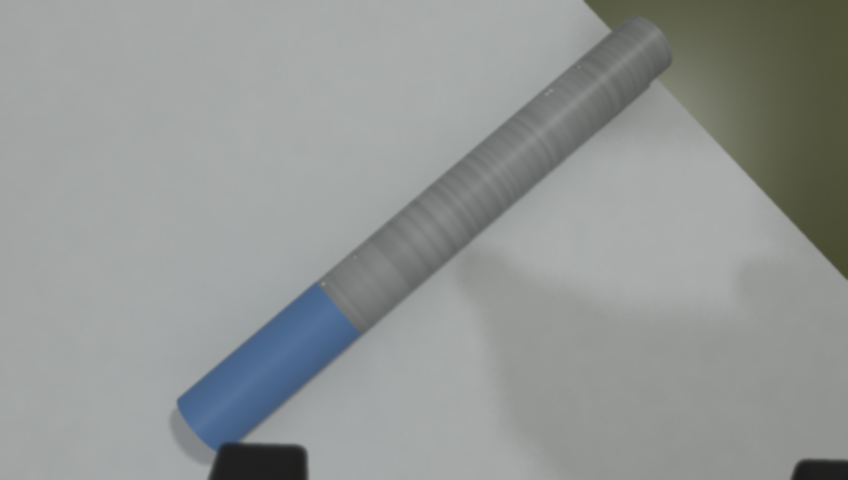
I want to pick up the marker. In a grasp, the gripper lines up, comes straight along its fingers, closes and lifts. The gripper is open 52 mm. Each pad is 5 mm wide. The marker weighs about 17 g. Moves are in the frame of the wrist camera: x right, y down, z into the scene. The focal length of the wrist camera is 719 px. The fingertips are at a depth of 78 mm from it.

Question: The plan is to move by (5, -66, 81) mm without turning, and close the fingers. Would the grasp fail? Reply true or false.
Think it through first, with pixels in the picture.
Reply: Open fingertips: (392, 56) and (626, 65)
Their height above the table: 25 mm
Way in: clear.
Between the pads: nothing. They close 9 mm short of it.
Answer: true
